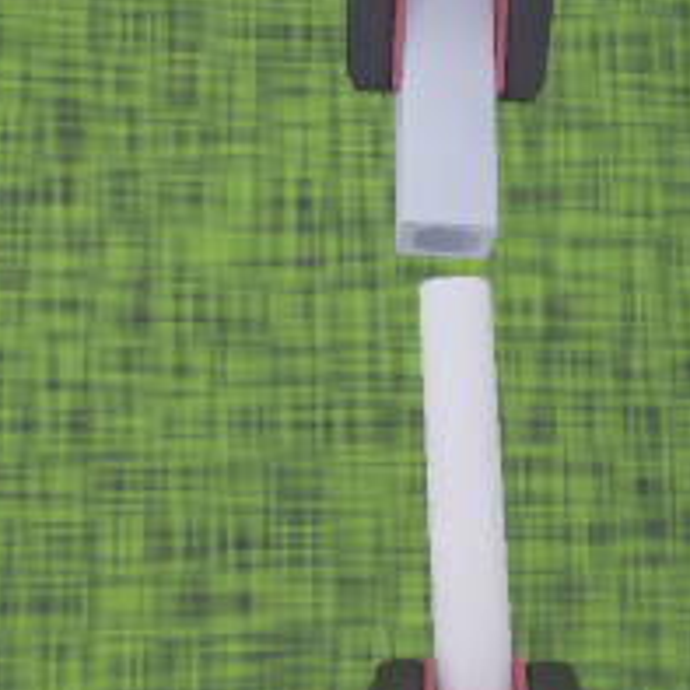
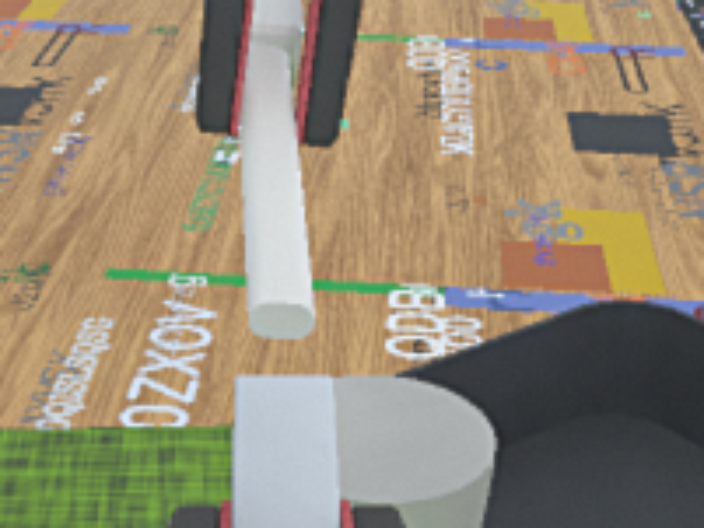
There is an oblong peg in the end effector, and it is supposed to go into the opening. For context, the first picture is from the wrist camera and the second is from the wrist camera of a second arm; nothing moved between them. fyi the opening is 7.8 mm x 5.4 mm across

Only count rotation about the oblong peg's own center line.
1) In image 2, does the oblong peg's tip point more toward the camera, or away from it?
Toward
